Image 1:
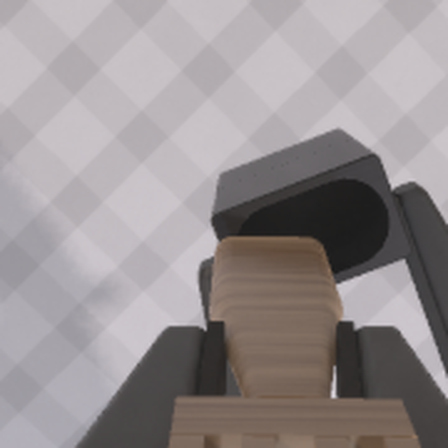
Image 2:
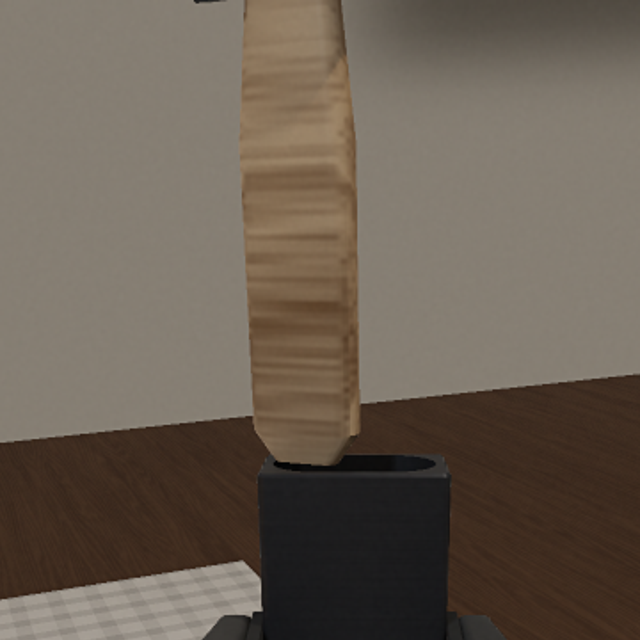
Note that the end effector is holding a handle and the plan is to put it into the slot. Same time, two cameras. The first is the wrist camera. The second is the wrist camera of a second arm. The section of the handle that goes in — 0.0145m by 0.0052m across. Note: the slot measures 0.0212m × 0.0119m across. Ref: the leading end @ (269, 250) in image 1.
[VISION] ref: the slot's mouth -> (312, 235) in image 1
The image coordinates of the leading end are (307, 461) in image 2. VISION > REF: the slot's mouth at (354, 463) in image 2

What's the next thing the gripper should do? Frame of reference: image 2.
Tilt the handle's back end 2 degrees further from the camera, pivoting on its leading end. Roll it 22 degrees anticlockwise, as seen from its back end. Move the handle 6 mm to the right. Then push it straight in.
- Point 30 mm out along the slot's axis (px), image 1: (325, 268)
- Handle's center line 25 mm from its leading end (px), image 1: (273, 288)
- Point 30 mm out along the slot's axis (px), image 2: (353, 213)
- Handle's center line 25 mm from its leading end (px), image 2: (300, 256)
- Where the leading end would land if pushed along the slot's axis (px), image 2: (307, 462)
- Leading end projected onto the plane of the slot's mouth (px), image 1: (268, 250)
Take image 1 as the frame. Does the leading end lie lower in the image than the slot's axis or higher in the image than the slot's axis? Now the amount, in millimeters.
2 mm lower
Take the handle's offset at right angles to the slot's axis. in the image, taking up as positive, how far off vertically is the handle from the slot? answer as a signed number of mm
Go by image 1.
-2 mm
